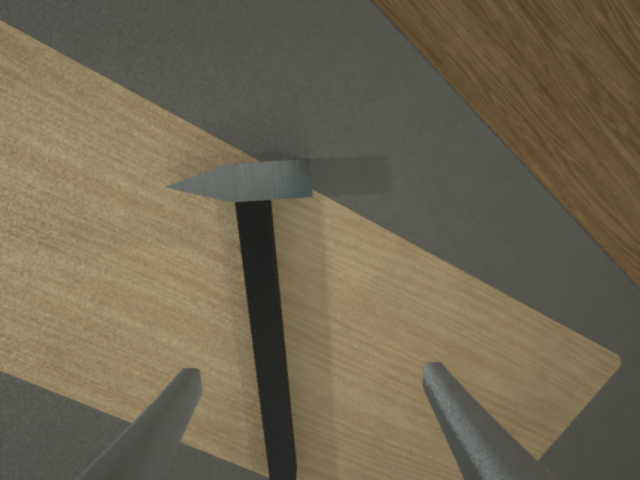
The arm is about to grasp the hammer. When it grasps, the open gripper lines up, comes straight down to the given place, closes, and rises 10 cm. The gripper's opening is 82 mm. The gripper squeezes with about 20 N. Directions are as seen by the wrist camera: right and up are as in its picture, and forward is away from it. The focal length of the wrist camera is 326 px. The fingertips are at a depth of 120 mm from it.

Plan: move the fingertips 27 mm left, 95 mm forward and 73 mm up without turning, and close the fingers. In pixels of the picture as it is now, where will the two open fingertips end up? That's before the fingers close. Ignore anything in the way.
(212, 208) and (336, 206)

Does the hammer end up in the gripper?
Yes.

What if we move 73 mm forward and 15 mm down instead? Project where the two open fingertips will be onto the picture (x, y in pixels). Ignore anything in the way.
(246, 352) and (384, 349)

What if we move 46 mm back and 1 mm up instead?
(126, 463) and (487, 453)

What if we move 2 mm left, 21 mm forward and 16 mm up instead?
(214, 322) and (403, 318)

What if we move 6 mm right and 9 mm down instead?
(217, 404) and (439, 398)

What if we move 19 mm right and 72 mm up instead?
(252, 185) and (474, 182)

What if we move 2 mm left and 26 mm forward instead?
(217, 355) and (399, 351)

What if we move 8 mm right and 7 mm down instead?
(222, 400) and (444, 394)
